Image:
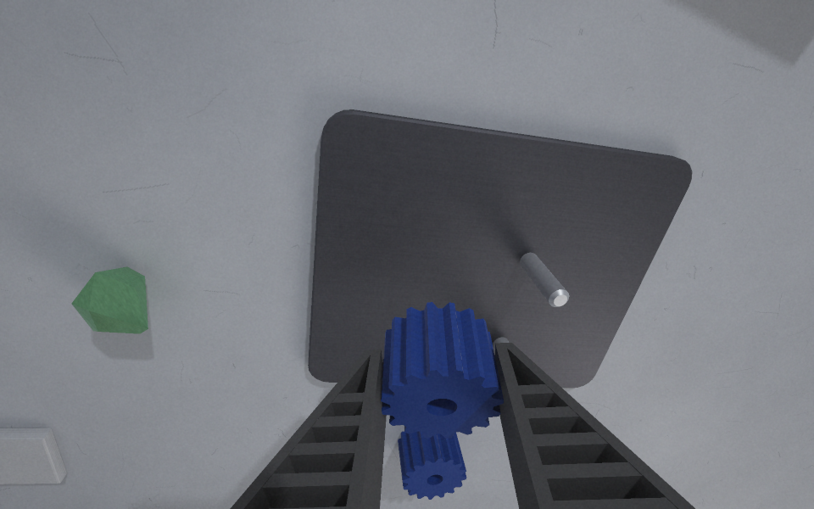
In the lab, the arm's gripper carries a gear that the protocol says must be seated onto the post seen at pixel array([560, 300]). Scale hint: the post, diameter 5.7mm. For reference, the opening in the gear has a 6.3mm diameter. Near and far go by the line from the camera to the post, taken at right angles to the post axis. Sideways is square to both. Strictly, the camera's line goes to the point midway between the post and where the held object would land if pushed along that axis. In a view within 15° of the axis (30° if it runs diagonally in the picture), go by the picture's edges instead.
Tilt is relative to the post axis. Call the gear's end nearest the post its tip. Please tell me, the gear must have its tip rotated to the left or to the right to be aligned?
To the left.
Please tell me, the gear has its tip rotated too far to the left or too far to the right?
Too far to the right.
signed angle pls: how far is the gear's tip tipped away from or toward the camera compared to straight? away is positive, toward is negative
-5°
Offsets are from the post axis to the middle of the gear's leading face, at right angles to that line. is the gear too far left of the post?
yes
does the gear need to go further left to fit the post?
no
